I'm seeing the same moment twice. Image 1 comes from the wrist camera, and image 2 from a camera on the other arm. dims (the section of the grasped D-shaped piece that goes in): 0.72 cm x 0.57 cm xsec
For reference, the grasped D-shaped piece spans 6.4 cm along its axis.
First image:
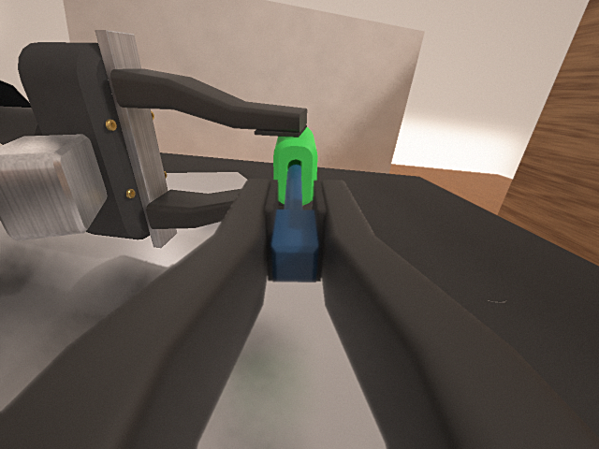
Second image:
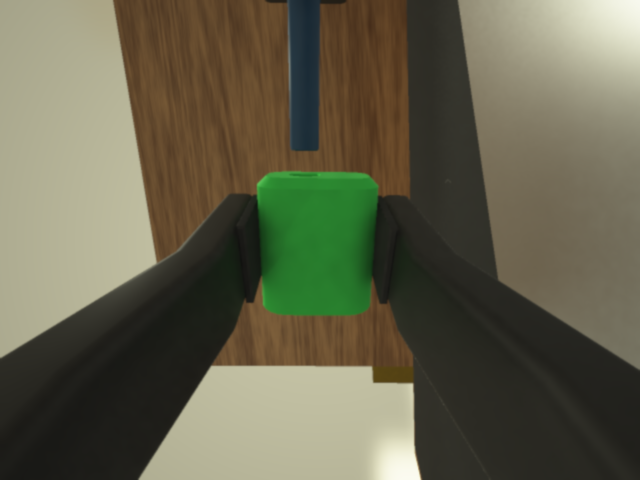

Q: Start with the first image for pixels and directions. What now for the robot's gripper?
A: It's lined up and straight, so slide it straight in.
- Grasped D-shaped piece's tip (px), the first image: [295, 173]
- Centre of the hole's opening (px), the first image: [296, 168]
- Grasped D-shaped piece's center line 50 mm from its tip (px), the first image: [295, 235]
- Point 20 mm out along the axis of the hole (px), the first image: [295, 185]
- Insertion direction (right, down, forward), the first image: [-0.01, -0.49, 0.87]
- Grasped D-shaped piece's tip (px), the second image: [304, 150]
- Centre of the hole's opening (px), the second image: [304, 174]
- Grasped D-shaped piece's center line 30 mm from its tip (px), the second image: [303, 11]
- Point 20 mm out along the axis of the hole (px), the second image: [304, 89]
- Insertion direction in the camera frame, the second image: [-0.01, 0.95, 0.31]
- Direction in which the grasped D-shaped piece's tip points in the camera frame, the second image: [-0.01, 0.95, 0.31]
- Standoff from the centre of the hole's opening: 0.60 cm
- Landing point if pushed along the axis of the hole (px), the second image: [304, 174]
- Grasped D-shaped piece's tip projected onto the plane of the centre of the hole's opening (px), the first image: [296, 168]
